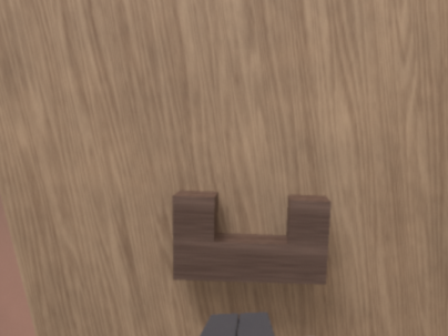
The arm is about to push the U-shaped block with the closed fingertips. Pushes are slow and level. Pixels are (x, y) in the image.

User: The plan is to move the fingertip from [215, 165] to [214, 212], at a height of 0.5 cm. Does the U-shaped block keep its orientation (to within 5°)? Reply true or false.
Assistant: false
